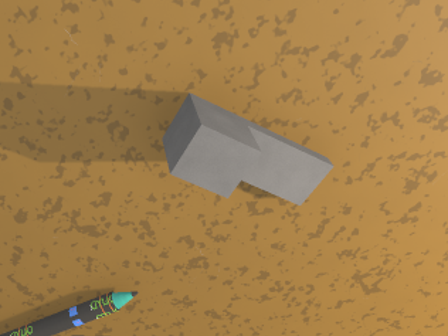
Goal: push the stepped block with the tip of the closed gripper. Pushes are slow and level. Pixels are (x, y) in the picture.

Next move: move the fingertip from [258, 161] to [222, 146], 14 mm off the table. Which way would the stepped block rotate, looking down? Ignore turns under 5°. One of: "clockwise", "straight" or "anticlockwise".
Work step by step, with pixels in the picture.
In the picture, it goes mostly left.
The center of mass is at [228, 150].
The push's line passes through the center of mass.
Pushing left, through the center of mass, slides it with almost no turn.
Answer: straight
